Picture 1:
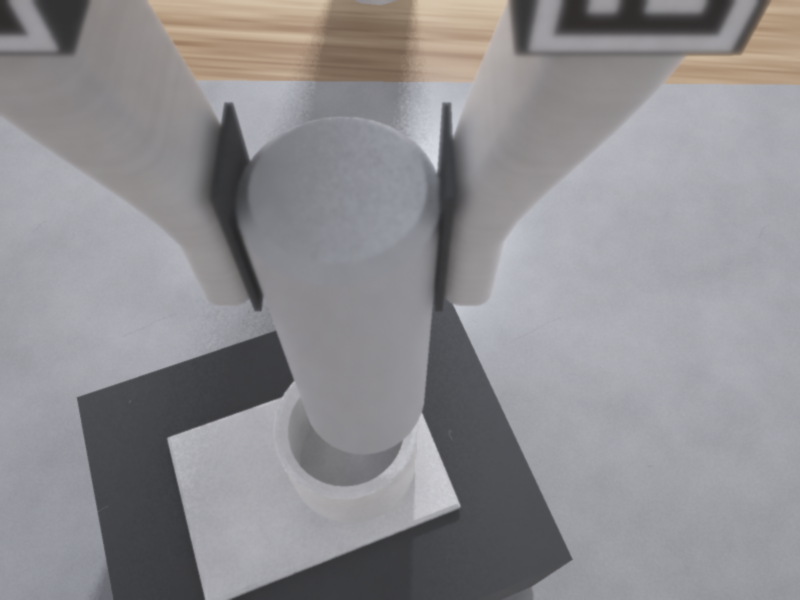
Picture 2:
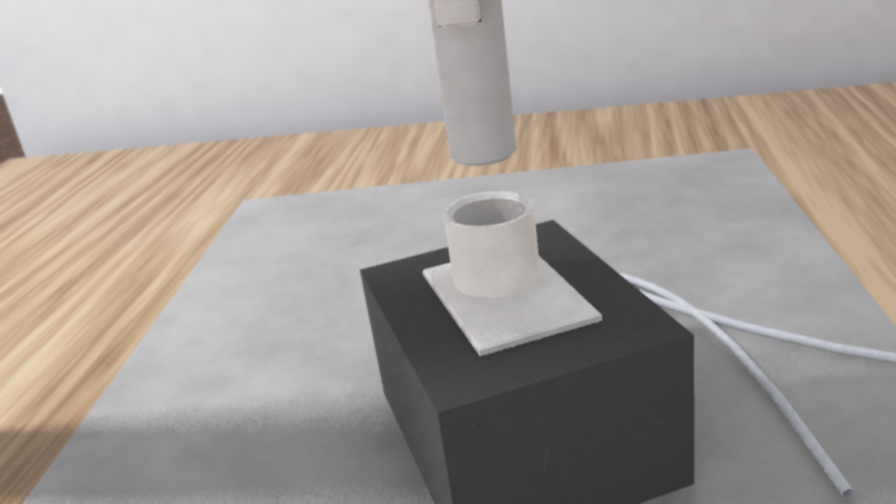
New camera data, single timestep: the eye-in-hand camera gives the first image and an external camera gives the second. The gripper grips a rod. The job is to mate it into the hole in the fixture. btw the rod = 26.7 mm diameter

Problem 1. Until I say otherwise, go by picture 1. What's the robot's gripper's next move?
Shift the rod 5.5 mm left and 1.3 mm to the far side. Then guide it straight in.
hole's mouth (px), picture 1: (345, 425)
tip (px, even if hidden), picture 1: (364, 398)
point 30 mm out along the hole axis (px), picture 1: (336, 381)
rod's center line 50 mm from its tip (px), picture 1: (351, 293)
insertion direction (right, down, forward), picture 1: [0.00, 0.46, 0.89]
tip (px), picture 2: (483, 155)
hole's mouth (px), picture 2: (488, 208)
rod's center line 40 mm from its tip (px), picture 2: (471, 55)
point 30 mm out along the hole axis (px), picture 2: (479, 137)
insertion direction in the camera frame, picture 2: [0.13, 0.89, 0.43]
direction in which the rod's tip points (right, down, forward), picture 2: [0.13, 0.89, 0.43]
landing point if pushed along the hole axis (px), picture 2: (488, 202)
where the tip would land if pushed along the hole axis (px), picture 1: (368, 426)

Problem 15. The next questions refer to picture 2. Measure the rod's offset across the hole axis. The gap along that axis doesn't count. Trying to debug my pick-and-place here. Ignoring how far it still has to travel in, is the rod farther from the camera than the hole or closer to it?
Farther

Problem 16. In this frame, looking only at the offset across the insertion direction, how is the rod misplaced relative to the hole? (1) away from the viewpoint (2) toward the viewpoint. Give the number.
1
